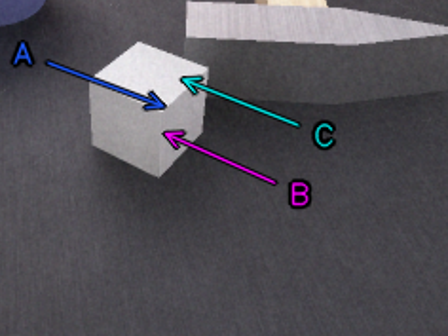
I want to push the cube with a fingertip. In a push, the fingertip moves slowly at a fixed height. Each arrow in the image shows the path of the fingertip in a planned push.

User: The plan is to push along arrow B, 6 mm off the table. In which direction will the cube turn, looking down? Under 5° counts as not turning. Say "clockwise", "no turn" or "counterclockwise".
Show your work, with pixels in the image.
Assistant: The push goes from [274, 182] to [165, 133].
In the image, it goes mostly left.
The center of mass is at [148, 108]. Projected to the push's height, it's at [147, 126].
The push's line passes through the center of mass.
Pushing left, through the center of mass, slides it with almost no turn.
Answer: no turn
